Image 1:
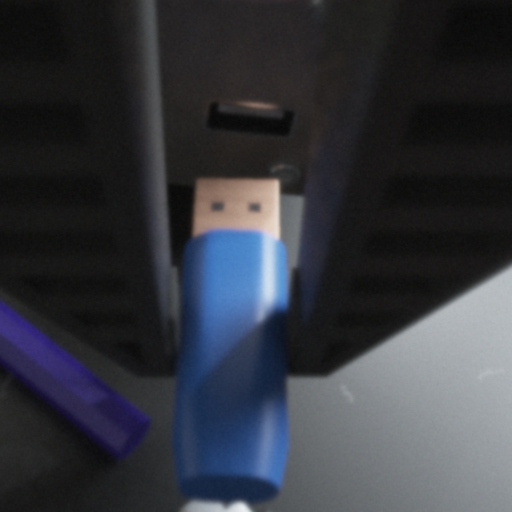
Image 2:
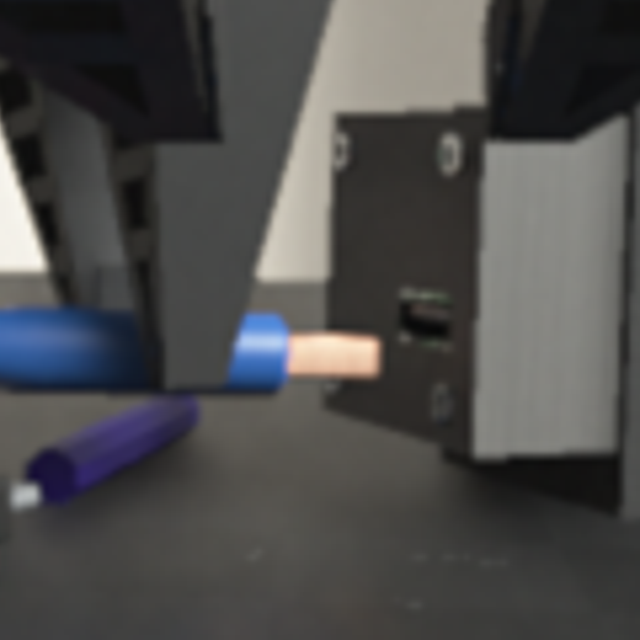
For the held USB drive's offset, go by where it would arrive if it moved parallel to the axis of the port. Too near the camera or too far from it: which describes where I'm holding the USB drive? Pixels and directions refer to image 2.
Too far from it.
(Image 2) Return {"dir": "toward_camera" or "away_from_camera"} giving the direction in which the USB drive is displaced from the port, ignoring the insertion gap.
{"dir": "away_from_camera"}
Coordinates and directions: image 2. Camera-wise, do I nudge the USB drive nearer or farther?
nearer
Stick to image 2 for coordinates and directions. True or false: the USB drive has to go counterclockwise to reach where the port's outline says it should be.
False.
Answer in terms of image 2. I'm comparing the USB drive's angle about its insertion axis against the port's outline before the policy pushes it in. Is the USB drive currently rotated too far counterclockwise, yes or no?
Yes.
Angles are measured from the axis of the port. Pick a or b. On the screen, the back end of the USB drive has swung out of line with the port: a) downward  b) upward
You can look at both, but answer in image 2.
b
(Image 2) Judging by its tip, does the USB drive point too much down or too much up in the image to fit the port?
down
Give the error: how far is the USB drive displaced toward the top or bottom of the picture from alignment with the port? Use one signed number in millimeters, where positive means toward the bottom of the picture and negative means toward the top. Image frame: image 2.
+5 mm
